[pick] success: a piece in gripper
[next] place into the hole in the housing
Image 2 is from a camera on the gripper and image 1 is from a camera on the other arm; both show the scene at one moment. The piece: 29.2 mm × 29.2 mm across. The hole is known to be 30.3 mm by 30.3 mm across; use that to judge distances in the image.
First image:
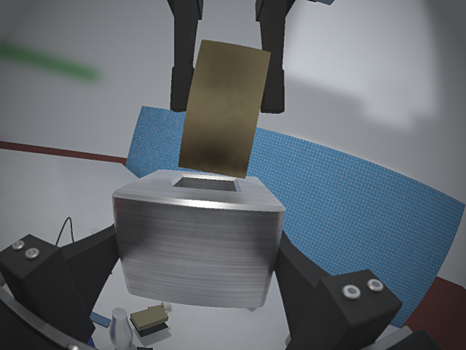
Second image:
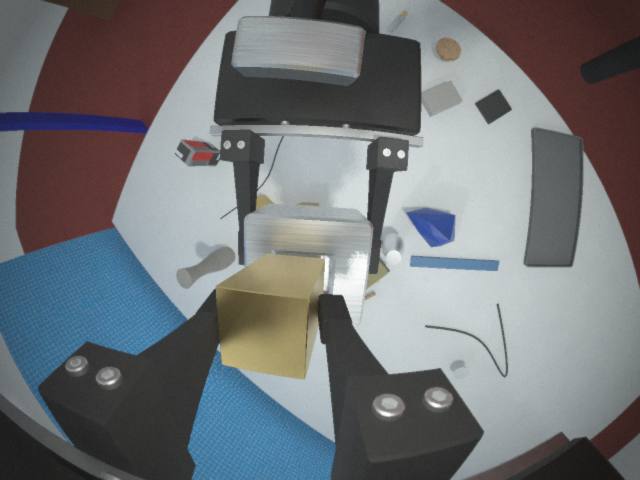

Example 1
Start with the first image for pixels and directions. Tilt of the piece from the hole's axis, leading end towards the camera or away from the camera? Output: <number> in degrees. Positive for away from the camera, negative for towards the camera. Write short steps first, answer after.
If it were straight, the piece would be seen about 83° from end-on
It's seen about 77° from end-on
Its back end leans 83 - 77 = 6° towards the camera, so its leading end points away from the camera
Answer: 6
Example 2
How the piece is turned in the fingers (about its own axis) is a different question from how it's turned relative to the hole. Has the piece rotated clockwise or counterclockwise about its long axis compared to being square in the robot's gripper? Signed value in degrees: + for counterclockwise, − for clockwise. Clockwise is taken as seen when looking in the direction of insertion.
-1
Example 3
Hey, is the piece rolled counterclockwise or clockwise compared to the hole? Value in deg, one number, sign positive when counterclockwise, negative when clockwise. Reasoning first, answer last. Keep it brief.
Across its leading end, its midline runs from (184, 160) to (242, 170)
Matched to the hole, that would run from (184, 160) to (242, 170)
So it's rolled about 0°
Answer: 0
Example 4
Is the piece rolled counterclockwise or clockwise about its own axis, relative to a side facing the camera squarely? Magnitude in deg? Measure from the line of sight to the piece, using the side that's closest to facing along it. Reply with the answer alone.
Clockwise, 1°
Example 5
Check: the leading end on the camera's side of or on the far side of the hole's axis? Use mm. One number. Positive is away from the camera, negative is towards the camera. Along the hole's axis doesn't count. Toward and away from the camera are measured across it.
-2.3
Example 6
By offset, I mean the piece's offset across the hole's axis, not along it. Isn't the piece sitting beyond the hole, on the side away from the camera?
No
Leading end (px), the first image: (213, 165)
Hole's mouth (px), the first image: (206, 181)
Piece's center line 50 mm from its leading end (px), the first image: (232, 66)
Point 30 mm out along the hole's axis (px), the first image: (210, 122)
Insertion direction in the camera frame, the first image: [-0.09, 0.98, 0.16]
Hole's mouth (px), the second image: (302, 282)
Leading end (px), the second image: (294, 284)
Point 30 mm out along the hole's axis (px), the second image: (297, 308)
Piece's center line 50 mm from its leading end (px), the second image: (265, 328)
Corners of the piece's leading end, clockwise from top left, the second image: (267, 253), (325, 258), (321, 313), (266, 307)
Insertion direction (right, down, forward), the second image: [0.01, -0.24, 0.97]
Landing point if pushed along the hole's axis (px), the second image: (296, 278)
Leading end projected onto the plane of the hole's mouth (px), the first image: (212, 182)
